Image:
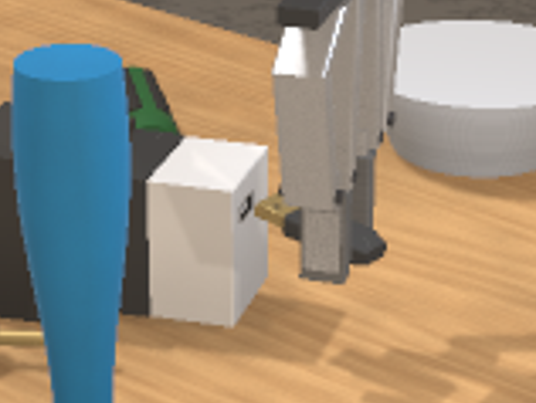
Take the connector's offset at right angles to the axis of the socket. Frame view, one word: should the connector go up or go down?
down
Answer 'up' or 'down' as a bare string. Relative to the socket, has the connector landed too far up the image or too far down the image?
up
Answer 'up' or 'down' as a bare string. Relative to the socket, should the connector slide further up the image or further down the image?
down
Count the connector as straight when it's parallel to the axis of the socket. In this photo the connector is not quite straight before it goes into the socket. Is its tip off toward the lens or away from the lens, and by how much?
Away from the lens, 15°
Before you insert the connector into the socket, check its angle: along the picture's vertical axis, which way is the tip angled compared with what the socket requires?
Up
